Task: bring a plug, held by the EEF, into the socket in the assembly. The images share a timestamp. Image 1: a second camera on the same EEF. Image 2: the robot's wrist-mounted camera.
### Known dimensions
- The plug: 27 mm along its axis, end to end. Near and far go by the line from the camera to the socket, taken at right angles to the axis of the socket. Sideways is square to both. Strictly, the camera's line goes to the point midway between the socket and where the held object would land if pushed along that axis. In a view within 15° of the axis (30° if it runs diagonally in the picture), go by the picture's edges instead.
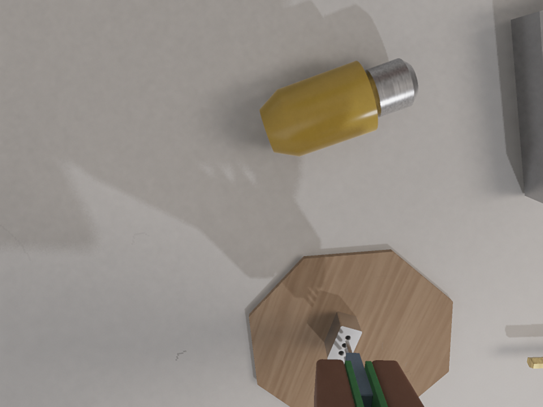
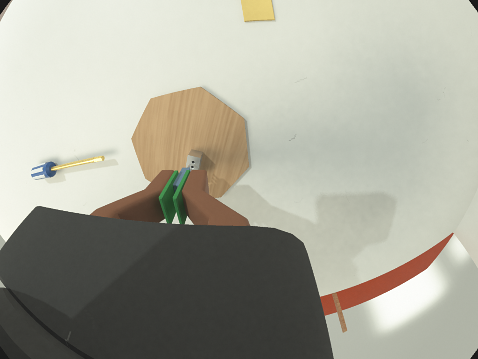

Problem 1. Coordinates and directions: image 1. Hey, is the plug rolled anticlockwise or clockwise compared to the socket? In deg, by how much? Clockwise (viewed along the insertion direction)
anticlockwise, 16 deg
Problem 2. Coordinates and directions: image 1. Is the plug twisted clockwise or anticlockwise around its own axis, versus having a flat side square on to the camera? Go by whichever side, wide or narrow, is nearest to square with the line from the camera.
clockwise
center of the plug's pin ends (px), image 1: [346, 349]
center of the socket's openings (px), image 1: [344, 345]
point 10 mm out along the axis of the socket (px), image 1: [349, 365]
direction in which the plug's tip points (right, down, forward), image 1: [0.00, -0.30, 0.96]
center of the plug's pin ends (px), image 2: [191, 169]
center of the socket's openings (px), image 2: [192, 167]
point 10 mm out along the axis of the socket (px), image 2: [188, 175]
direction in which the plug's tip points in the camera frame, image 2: [0.00, -0.52, 0.85]
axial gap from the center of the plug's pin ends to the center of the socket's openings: 2.4 mm
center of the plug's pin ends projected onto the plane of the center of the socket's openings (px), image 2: [191, 167]
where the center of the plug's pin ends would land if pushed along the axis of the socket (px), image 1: [345, 345]
